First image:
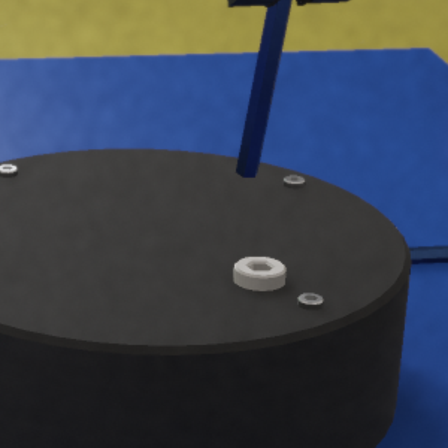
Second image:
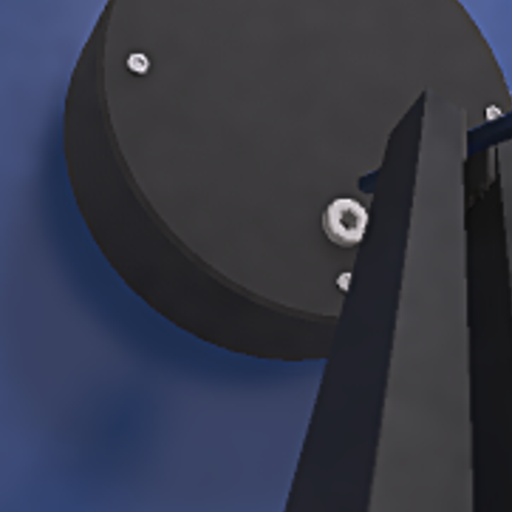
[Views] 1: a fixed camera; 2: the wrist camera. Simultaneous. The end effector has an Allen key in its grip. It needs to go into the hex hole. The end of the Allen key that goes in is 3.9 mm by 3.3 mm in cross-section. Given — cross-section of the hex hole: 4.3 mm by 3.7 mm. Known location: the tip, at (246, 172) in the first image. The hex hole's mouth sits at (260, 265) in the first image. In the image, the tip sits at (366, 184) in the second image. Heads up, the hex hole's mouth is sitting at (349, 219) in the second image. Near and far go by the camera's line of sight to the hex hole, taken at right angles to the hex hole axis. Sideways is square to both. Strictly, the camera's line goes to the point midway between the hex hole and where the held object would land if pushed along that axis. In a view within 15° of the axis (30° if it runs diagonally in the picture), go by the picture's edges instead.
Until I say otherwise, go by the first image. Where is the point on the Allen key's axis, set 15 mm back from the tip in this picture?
(261, 96)

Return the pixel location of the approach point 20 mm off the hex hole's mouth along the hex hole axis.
(267, 156)

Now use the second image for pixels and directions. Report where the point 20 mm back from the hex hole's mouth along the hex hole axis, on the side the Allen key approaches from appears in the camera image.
(397, 180)

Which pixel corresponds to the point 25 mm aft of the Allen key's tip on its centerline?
(425, 160)

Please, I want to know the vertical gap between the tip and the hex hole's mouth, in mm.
18.6

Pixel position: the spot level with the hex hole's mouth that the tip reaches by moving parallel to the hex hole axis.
(323, 220)

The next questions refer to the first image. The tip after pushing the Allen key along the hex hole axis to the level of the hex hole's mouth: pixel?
(240, 275)

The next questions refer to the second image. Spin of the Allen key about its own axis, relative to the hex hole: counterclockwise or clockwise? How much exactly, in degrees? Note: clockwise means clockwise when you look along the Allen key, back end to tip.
Hard to tell from this view: probably between 19.0° clockwise and 21.0° counterclockwise. A closer look or another angle would help.

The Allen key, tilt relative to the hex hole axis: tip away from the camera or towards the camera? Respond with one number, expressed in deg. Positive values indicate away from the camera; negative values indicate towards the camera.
13.0

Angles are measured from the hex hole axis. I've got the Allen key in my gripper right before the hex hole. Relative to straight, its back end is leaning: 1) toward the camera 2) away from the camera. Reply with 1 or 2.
1

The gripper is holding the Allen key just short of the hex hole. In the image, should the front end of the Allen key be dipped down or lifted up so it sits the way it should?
down

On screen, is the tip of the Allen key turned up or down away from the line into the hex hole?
up

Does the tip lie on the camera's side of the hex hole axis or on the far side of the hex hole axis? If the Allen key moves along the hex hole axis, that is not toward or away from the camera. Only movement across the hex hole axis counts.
Camera's side

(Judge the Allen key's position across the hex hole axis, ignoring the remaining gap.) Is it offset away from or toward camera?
Toward
